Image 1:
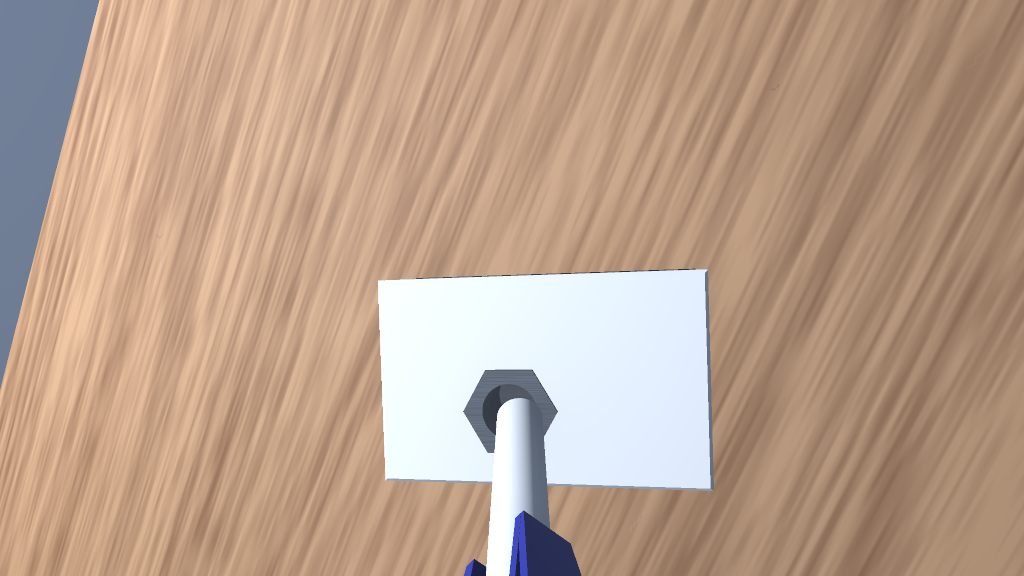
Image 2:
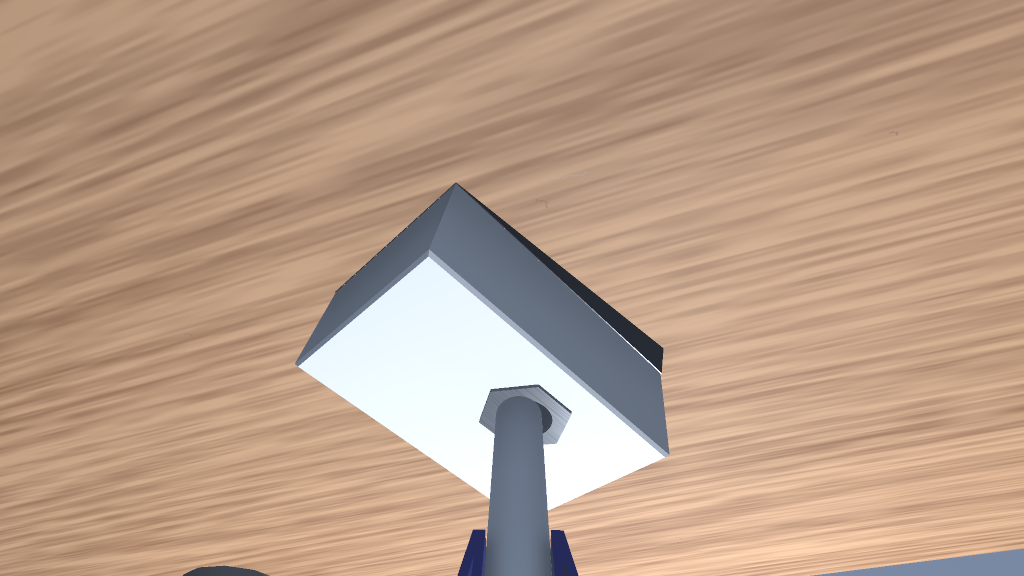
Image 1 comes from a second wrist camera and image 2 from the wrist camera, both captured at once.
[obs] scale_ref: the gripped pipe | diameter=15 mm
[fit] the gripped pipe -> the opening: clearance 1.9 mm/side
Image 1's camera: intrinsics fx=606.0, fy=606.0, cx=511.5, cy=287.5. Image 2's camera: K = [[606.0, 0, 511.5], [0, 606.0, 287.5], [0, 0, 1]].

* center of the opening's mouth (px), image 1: x=509, y=411
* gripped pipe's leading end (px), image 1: x=519, y=418
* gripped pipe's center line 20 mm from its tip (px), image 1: x=519, y=453
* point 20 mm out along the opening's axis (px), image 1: x=496, y=427
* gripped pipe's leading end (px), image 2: x=518, y=416
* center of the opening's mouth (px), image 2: x=524, y=418
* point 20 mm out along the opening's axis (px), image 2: x=518, y=468
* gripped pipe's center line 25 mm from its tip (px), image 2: x=518, y=461
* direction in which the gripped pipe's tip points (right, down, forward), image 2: [0.01, -0.31, 0.95]
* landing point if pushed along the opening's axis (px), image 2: x=519, y=410
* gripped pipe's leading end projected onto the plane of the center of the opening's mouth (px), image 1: x=521, y=416

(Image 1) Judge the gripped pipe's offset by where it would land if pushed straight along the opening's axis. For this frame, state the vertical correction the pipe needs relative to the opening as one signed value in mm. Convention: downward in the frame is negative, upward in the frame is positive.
+1.4 mm

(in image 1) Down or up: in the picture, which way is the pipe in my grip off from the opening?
down

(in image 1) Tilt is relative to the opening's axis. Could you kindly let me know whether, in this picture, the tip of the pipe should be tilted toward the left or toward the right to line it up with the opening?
The tip should be tilted toward the right.

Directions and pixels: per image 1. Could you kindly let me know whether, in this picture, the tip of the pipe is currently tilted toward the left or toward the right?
The tip is tilted toward the left.

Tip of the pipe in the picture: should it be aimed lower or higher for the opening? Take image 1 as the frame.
lower

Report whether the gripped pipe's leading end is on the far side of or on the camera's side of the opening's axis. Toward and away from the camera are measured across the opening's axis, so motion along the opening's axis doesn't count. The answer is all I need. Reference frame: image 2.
camera's side

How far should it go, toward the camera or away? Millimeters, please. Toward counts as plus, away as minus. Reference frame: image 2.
-3.7 mm
